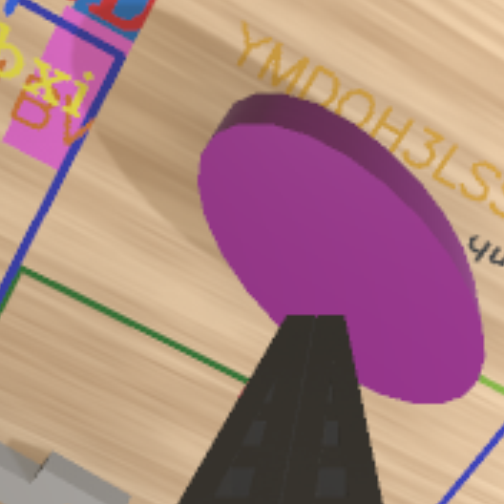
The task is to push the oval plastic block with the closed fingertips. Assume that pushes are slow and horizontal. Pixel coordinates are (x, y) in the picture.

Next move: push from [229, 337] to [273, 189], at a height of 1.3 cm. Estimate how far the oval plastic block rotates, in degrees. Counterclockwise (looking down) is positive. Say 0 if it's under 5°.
-28
